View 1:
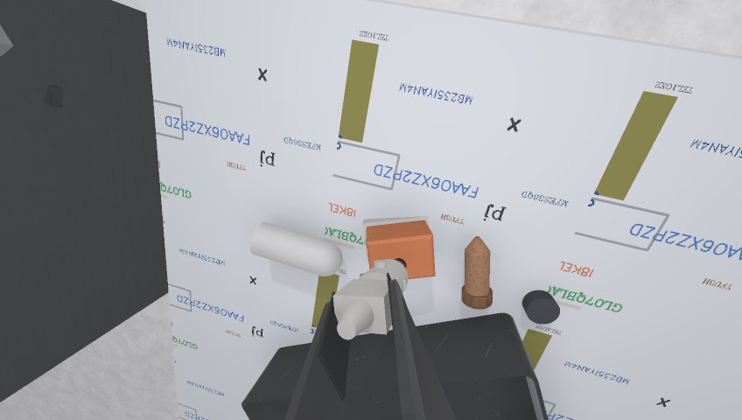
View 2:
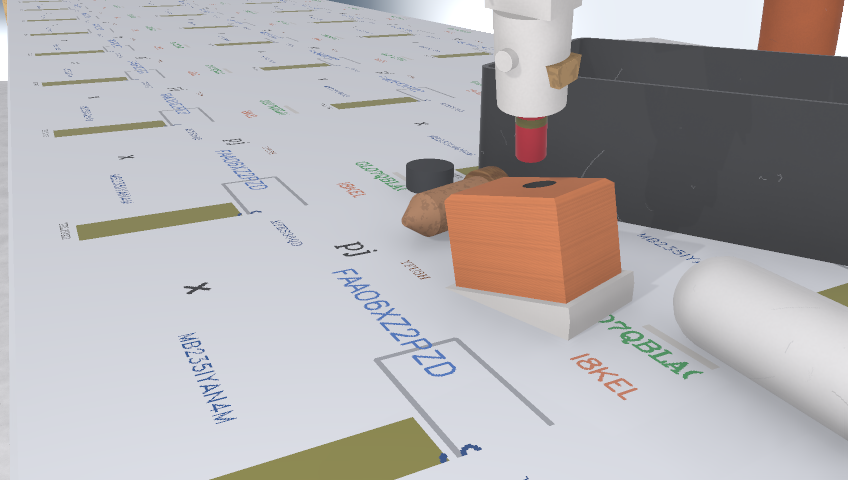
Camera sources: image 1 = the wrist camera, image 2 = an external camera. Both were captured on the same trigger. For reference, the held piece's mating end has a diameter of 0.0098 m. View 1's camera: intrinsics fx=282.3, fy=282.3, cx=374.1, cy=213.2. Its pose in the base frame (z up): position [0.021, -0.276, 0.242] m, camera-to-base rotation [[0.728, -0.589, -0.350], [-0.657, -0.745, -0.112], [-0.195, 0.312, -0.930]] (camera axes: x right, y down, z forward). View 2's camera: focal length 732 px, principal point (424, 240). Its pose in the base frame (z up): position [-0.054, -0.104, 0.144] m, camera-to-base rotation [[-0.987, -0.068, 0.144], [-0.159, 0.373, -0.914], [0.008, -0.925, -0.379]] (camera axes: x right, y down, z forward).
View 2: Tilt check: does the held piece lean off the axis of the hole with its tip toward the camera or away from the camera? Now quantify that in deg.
Away, 21 degrees
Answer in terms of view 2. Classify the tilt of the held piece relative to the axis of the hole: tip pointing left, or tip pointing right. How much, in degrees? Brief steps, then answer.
Tip at (530, 155)
30 mm back along its center line: (532, 65)
If it were straight, that would be at (520, 59)
The difference has a component of 10.6 px right
At about 3.36 px/mm, that's 10.6 / 3.36 = 3.2 mm
Its back end leans asin(3.2 / 30) = 6° that way, so its tip points left
Answer: Left, 6 degrees
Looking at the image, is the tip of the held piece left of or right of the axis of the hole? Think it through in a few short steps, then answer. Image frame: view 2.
Tip at (530, 155), hole at (539, 184)
Gap along the axis ≈ 10.2 mm
Pushed straight in, it lands at (534, 186)
Its miss has a component of 5.3 px left
Scale that way ≈ 3.13 px/mm
Offset = 5.3 / 3.13 = 1.7 mm
Answer: Left
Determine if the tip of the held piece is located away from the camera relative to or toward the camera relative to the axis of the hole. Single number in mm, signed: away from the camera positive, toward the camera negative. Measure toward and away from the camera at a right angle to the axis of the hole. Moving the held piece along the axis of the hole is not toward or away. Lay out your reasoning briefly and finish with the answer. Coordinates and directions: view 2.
View 2: tip at (530, 155), hole at (539, 184)
View 1: tip at (397, 267), hole at (398, 265)
Let g be the gap along the axis, d the offset away from view 2's camera, and s the offset to the right in view 2
s ≈ -1.7 mm
In view 2 it looks 9.4 mm out along the axis: 0.98 g + 0.18 d = 9.4
In view 1 it looks 1.3 mm out along the axis: 0.47 g + 0.74 d + 0.48 s = 1.3
Solving: g = 10.3 mm, d = -3.7 mm
Answer: -3.7
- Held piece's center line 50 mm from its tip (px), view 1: (373, 297)
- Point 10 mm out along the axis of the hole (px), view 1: (399, 272)
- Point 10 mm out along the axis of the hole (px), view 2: (536, 153)
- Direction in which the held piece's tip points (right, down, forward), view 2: [0.07, 0.81, 0.58]
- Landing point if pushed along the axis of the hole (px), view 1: (396, 260)
